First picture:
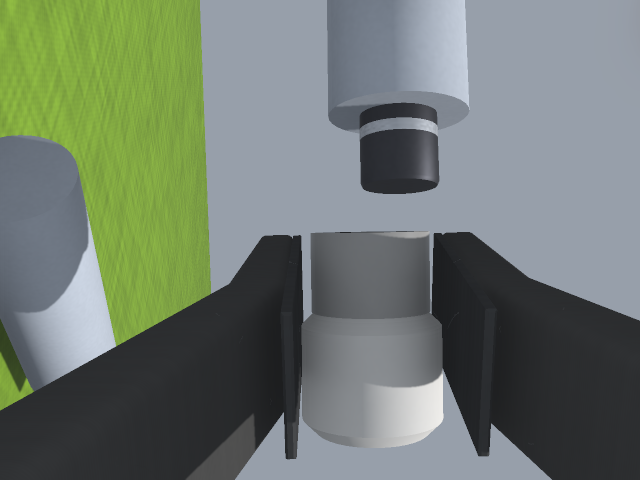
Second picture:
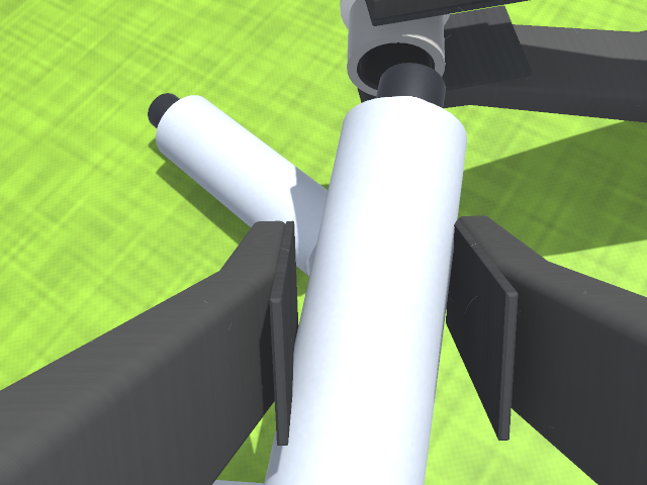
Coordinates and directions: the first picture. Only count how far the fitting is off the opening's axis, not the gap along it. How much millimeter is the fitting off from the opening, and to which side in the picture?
4.1 mm to the right
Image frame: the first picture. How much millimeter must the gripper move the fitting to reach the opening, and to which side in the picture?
4.1 mm to the left
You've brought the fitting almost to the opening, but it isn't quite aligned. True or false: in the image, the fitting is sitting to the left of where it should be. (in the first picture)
False
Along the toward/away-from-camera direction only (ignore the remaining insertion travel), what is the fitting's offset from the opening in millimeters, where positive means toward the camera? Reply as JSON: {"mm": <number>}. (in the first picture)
{"mm": 1.9}
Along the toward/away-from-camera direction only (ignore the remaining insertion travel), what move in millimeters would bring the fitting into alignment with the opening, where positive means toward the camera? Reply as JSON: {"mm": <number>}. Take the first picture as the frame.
{"mm": -1.9}
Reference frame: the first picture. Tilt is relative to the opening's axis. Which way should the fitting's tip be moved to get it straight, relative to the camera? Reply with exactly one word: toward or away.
away
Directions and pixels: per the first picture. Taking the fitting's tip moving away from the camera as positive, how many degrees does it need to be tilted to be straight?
9°
